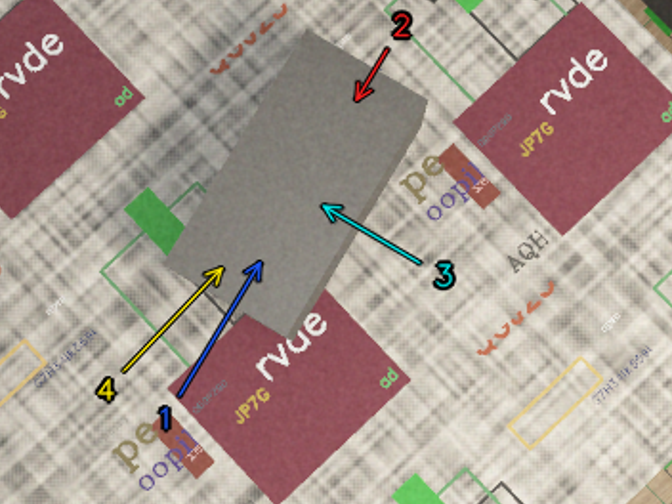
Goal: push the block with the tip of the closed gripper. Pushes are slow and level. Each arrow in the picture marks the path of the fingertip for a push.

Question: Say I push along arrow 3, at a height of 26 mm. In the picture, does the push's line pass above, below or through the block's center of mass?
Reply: Through it

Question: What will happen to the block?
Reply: It slides along with almost no turn.
